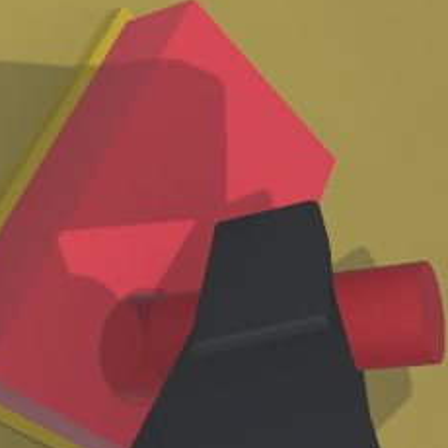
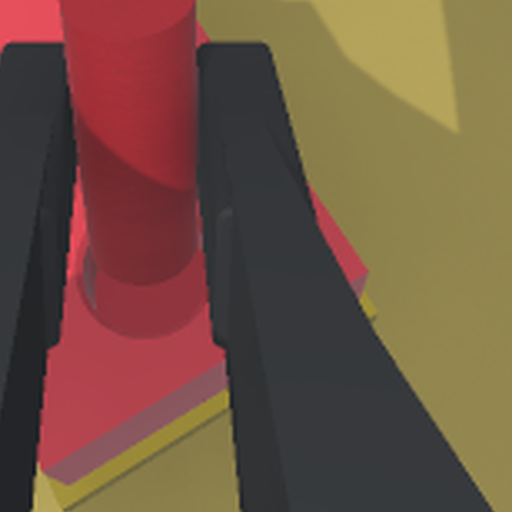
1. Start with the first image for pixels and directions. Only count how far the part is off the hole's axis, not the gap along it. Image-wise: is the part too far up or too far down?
Too far up

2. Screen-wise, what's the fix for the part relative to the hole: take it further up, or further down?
Take it further down on the screen.

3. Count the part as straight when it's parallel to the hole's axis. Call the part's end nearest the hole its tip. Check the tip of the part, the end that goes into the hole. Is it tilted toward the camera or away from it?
Toward the camera

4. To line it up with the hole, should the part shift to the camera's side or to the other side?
the camera's side

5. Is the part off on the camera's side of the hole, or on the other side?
the other side

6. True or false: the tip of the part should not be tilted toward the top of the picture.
False
